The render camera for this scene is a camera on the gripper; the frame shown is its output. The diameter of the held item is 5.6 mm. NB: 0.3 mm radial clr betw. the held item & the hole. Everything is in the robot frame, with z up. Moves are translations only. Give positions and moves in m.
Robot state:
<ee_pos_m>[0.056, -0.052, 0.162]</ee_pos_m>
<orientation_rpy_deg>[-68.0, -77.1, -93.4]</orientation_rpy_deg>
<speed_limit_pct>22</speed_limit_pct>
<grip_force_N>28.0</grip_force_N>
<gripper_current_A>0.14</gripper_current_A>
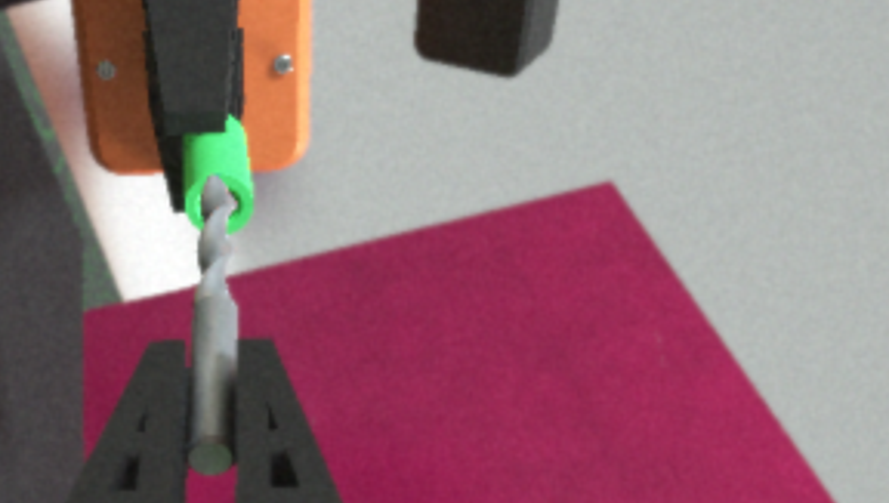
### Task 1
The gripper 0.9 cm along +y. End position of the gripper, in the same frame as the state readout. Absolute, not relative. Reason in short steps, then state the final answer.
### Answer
Now at [0.056, -0.052, 0.162]
Move by [0.000, 0.009, 0.000]
x: 0.056 + 0.000 = 0.056
y: -0.052 + 0.009 = -0.043
z: 0.162 + 0.000 = 0.162
Answer: [0.056, -0.043, 0.162]
